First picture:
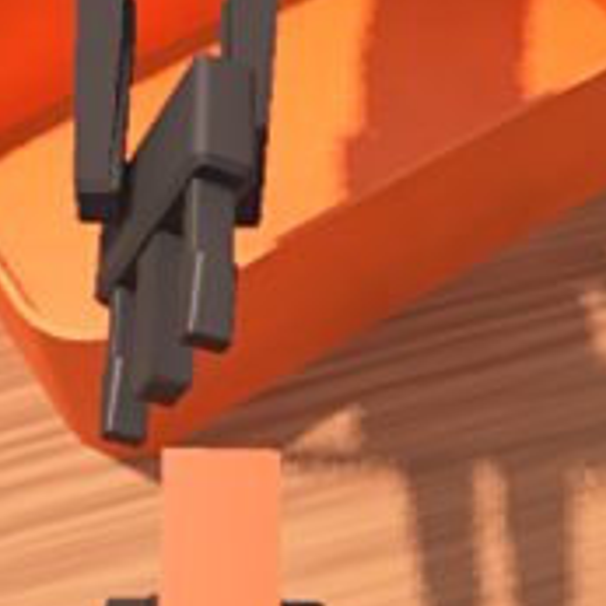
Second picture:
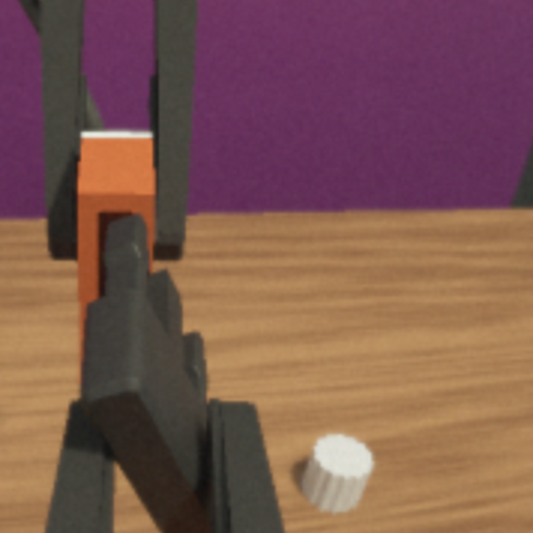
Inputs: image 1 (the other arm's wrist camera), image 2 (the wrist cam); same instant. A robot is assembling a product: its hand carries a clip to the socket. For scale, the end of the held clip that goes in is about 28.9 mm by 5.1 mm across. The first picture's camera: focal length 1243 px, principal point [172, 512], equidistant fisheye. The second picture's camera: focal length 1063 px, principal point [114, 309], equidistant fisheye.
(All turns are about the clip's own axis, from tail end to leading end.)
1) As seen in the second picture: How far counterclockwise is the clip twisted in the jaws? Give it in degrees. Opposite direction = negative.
23

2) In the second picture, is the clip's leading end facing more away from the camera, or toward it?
away

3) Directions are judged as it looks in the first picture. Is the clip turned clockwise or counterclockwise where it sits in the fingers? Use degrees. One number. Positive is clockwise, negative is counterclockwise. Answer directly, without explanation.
23

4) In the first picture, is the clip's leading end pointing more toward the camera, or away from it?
toward

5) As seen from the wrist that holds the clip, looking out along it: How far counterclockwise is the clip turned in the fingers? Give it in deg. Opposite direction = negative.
23
